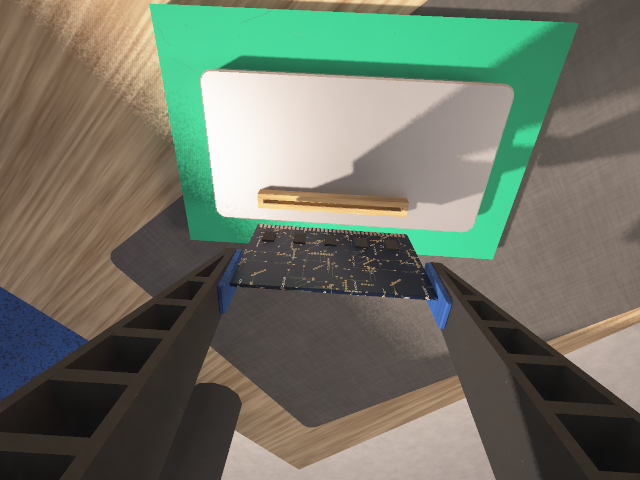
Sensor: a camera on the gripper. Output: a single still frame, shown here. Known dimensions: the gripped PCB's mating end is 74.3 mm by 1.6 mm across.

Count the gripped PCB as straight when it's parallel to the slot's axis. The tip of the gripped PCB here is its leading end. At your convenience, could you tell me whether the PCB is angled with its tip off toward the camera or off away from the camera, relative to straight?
Away
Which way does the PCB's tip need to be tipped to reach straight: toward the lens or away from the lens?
Toward the lens, by 3°.
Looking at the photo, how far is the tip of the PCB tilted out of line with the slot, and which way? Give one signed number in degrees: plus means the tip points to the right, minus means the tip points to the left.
-2°
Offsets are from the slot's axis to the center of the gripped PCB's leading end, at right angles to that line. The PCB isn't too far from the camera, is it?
Yes, it is.
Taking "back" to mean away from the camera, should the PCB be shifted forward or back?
forward
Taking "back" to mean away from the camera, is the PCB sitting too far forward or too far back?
too far back
